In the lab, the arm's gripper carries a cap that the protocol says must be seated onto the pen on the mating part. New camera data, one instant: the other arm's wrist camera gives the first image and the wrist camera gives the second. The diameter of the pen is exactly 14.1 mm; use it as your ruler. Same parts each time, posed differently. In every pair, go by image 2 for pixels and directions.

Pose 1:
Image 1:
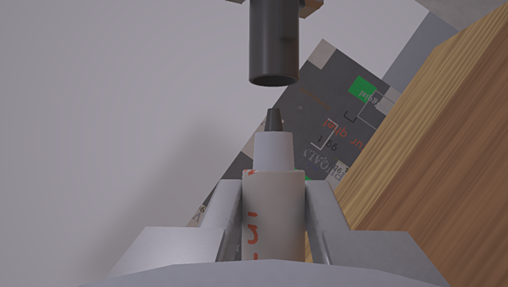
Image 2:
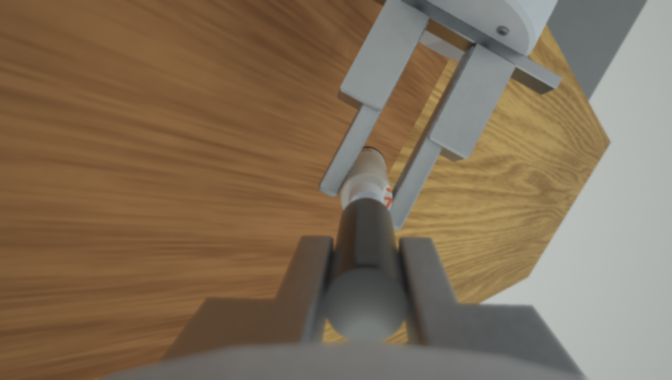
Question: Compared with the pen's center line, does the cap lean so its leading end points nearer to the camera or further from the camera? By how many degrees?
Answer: 0°
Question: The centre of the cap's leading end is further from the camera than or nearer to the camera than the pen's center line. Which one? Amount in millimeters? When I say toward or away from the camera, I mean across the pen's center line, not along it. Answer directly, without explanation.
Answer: 0.0 mm
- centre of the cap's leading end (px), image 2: (366, 222)
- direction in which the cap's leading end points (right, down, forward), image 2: [0.07, -0.24, 0.97]

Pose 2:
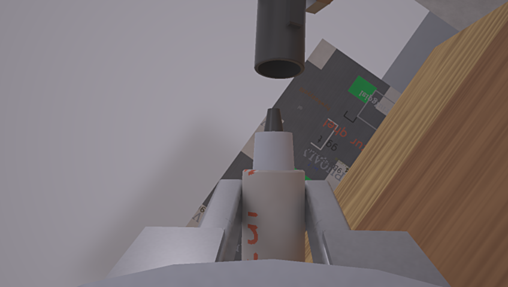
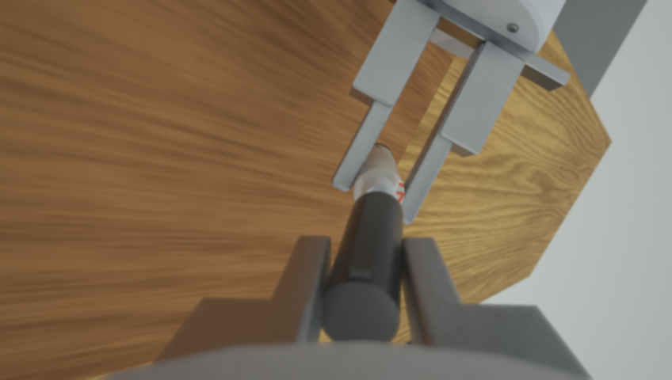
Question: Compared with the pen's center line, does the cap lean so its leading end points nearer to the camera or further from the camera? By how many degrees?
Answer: nearer, 5°
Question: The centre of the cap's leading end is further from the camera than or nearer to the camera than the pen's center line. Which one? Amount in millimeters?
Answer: nearer, 1.4 mm
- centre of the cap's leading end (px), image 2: (377, 215)
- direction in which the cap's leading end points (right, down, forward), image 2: [0.16, -0.33, 0.93]

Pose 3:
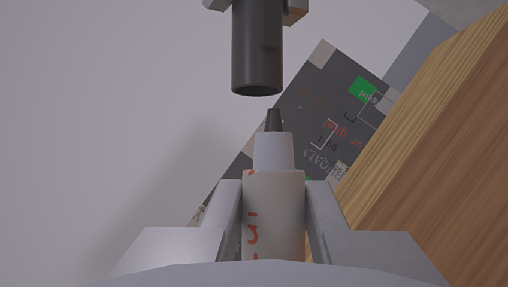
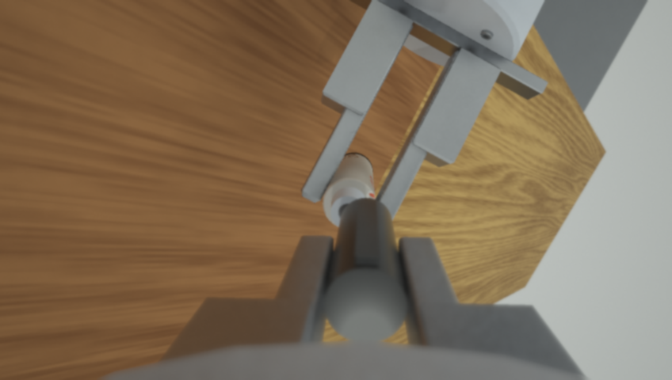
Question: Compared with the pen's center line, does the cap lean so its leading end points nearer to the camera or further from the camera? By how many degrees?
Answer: nearer, 1°
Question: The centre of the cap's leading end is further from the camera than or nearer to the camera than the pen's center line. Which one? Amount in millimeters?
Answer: nearer, 1.0 mm
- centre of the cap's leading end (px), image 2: (366, 222)
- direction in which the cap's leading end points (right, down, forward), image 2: [0.07, -0.24, 0.97]

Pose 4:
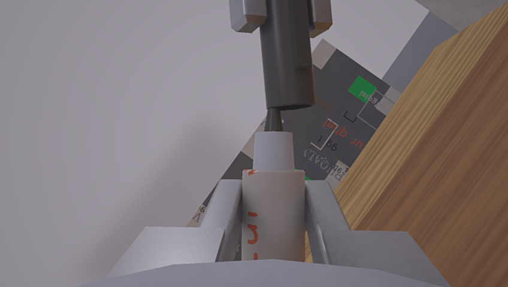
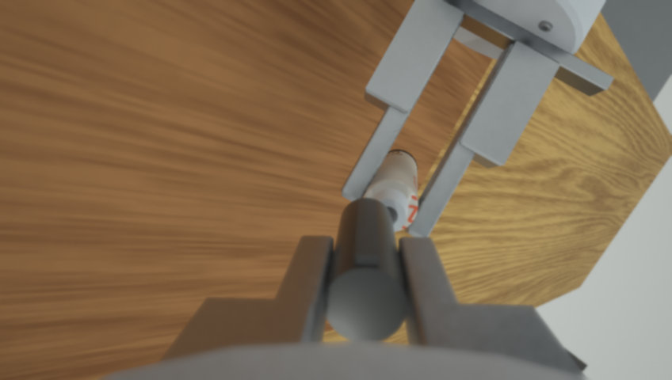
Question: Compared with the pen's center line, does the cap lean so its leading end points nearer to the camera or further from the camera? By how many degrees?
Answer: further, 2°
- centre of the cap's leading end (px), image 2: (366, 222)
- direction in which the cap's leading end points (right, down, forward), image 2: [0.07, -0.24, 0.97]

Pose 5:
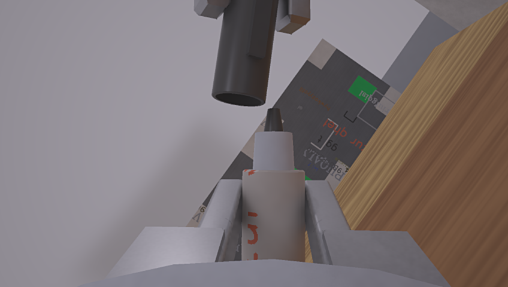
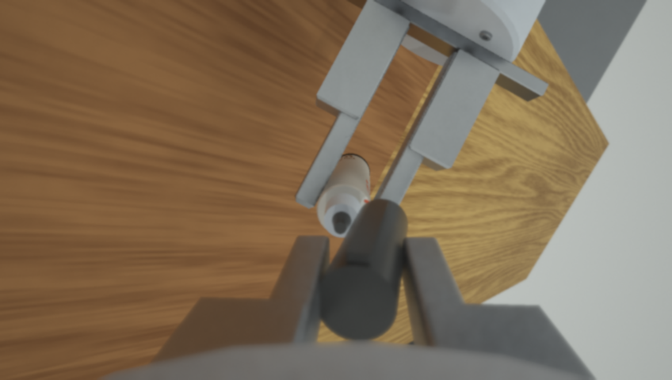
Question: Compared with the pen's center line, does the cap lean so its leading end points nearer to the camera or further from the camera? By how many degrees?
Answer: 0°
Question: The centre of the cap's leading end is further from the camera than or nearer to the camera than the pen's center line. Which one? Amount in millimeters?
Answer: nearer, 2.8 mm
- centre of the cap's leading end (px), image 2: (381, 223)
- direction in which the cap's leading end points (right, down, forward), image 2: [0.20, -0.22, 0.95]
